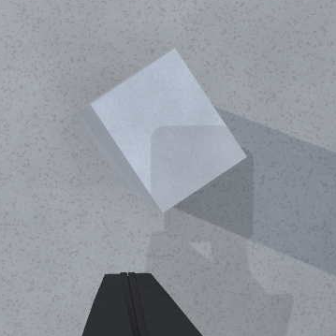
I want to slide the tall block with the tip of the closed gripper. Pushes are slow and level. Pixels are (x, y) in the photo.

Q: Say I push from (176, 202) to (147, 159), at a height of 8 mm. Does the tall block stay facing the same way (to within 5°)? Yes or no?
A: Yes
